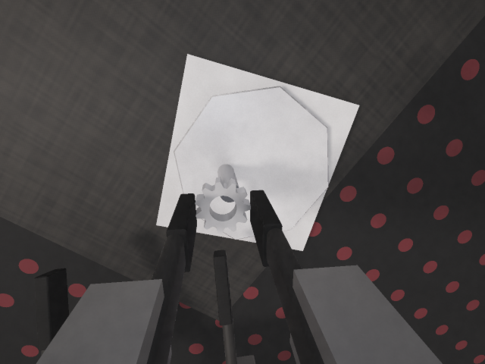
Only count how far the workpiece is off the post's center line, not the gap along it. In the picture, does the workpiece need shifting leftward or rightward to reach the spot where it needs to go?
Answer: It needs shifting rightward.
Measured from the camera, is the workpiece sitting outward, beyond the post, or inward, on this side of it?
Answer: Outward
